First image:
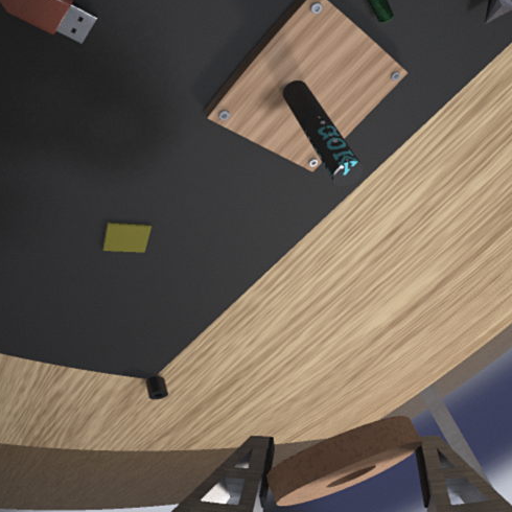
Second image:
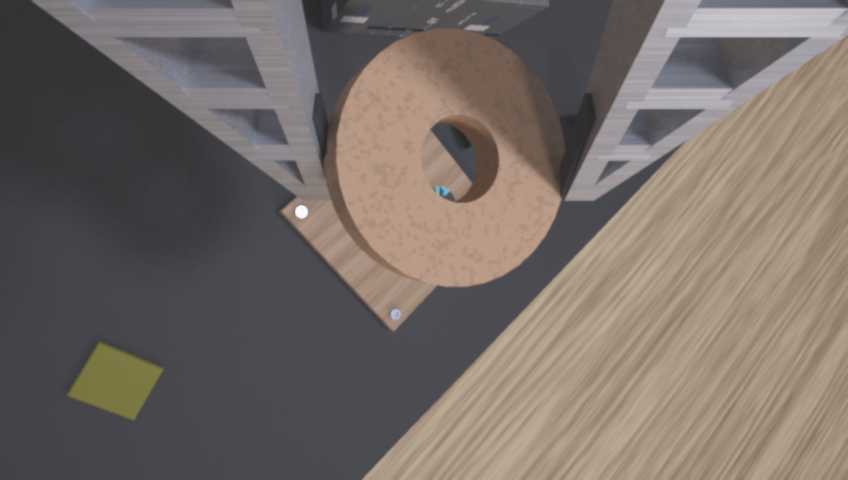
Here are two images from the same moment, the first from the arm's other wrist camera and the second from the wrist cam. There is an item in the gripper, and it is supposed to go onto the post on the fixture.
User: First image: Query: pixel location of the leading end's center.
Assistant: (339, 451)
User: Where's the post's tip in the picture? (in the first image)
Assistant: (348, 174)
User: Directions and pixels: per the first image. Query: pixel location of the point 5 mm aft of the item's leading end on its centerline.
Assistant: (347, 469)
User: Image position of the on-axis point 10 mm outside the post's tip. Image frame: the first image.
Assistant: (359, 192)
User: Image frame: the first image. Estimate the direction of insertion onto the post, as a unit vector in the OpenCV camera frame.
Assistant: [-0.40, -0.67, 0.62]
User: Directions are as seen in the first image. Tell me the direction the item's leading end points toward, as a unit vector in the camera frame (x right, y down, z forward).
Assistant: [-0.40, -0.67, 0.62]
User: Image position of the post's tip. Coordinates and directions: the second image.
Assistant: (439, 204)
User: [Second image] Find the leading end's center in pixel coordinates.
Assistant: (440, 163)
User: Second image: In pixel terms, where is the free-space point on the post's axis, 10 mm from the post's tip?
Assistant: (453, 204)
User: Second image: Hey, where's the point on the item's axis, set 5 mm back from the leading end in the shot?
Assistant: (454, 160)
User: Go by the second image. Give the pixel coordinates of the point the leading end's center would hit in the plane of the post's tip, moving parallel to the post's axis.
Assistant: (313, 190)
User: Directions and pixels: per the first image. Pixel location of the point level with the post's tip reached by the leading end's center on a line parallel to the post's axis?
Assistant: (235, 201)
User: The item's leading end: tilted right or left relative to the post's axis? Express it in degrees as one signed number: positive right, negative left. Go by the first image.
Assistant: 0
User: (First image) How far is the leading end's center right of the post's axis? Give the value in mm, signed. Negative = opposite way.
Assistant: -40.2
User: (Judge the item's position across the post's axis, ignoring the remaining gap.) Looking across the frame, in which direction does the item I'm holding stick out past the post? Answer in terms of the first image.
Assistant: To the left.
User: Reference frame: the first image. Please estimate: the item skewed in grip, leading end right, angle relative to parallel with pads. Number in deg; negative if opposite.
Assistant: -24
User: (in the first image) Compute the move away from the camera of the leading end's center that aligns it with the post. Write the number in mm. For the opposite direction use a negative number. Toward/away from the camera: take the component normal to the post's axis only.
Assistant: +14.1
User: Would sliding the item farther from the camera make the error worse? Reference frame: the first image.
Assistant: No
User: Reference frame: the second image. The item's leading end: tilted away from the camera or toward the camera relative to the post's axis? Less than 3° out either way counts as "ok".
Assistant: ok
